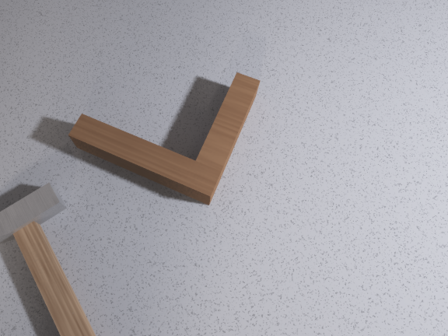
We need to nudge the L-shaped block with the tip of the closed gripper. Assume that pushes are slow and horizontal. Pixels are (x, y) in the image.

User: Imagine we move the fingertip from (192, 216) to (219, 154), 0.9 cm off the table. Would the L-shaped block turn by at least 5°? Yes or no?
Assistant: Yes
